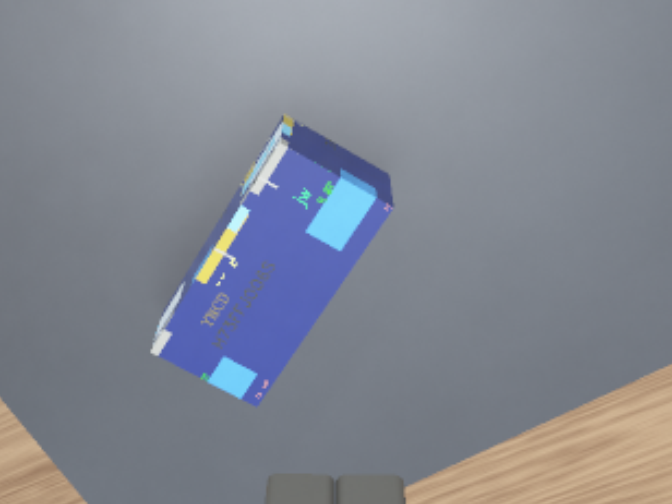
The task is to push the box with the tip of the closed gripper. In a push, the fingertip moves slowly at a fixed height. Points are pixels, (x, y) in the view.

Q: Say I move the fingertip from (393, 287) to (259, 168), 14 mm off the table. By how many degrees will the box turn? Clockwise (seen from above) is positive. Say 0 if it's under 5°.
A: -50
